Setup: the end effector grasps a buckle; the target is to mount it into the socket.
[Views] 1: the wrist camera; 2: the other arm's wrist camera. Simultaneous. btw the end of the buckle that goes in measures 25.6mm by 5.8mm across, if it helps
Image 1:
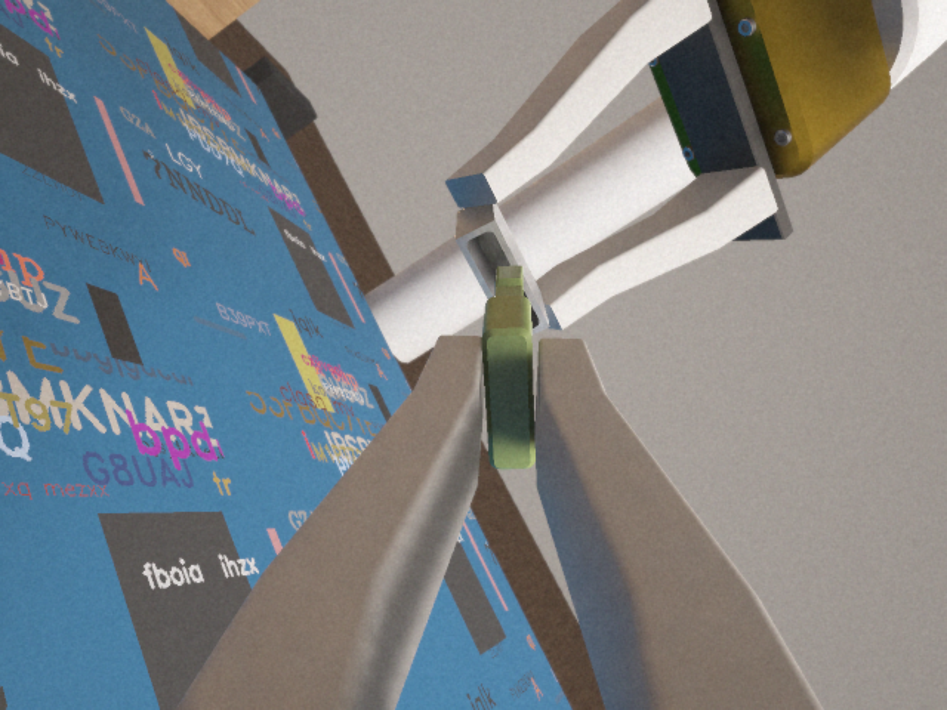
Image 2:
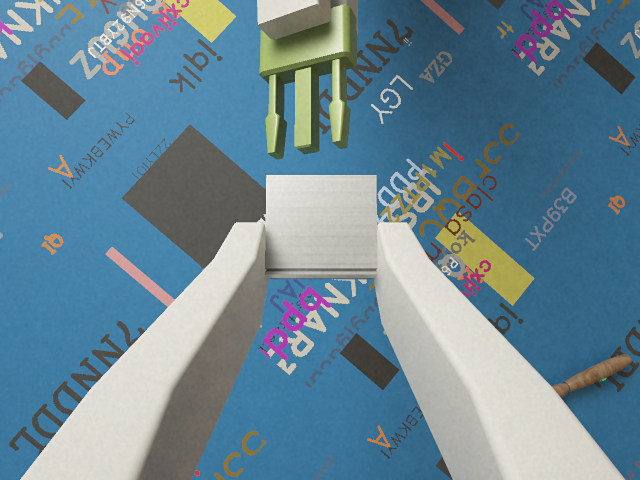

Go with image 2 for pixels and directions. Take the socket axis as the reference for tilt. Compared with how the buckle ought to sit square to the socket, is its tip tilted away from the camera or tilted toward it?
Toward it
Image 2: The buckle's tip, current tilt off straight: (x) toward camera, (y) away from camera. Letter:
x
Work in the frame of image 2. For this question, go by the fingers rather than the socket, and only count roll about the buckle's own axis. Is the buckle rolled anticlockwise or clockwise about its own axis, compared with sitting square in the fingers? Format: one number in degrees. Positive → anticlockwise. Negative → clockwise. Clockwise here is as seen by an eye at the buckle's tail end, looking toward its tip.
3.8
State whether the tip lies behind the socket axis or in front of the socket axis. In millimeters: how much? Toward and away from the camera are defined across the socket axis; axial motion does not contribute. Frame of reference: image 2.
behind, 0.5 mm
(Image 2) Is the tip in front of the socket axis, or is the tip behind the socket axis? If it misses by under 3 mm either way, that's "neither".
neither
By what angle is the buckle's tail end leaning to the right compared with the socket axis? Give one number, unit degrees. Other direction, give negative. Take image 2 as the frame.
0.0
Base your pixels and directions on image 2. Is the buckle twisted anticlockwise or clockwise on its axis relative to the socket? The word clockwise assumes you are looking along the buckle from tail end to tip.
clockwise
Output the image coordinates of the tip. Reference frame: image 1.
[511, 313]
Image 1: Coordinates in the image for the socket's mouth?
[503, 284]
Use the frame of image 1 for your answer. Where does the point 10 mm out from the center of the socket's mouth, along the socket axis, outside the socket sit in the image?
[505, 299]
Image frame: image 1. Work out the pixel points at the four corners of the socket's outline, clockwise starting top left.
[464, 242], [491, 228], [541, 324], [515, 336]
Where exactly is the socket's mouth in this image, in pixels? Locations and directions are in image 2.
[321, 179]
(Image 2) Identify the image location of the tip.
[307, 150]
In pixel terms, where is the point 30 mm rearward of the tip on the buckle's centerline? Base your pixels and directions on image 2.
[307, 55]
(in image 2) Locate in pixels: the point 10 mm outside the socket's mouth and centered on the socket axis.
[321, 145]
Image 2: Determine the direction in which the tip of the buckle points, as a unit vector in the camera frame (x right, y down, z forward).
[0.00, 0.98, -0.19]
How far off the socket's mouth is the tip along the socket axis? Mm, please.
8.8 mm
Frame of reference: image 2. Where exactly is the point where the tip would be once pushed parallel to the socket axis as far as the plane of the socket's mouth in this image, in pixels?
[306, 180]
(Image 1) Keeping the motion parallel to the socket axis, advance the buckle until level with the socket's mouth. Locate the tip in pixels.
[509, 299]
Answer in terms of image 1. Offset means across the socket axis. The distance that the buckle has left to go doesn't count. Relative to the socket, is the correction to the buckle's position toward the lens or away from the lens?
Toward the lens
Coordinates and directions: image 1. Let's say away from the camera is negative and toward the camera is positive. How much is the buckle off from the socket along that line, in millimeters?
-4.0 mm
